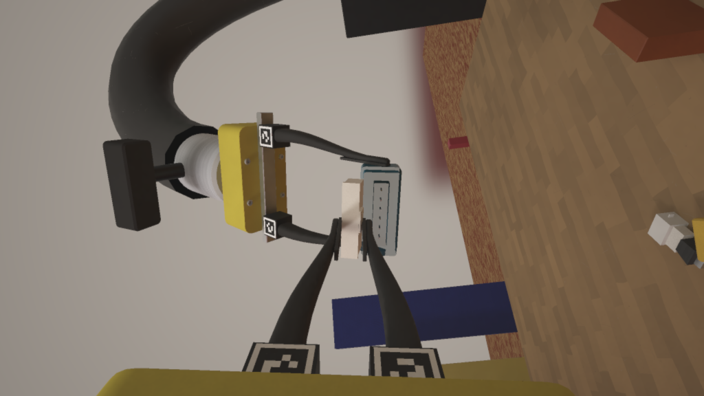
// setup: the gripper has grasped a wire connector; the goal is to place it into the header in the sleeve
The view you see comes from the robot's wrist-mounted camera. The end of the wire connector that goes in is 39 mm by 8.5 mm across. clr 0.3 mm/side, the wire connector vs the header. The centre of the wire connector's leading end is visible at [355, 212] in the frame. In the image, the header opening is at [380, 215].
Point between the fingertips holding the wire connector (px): [352, 221]
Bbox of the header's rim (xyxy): [371, 183, 389, 246]
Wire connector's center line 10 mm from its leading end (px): [352, 217]
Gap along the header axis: 11.9 mm
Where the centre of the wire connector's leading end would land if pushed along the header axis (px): [355, 206]
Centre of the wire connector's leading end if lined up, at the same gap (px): [381, 222]
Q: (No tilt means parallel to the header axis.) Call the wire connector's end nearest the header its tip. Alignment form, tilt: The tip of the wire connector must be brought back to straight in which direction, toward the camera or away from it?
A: The tip must be brought back 3° toward the camera.
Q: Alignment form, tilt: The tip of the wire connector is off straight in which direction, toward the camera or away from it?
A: The tip is off straight by 3° away from the camera.
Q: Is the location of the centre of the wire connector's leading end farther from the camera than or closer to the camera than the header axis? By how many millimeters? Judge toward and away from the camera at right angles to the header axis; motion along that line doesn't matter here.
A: 6.7 mm closer
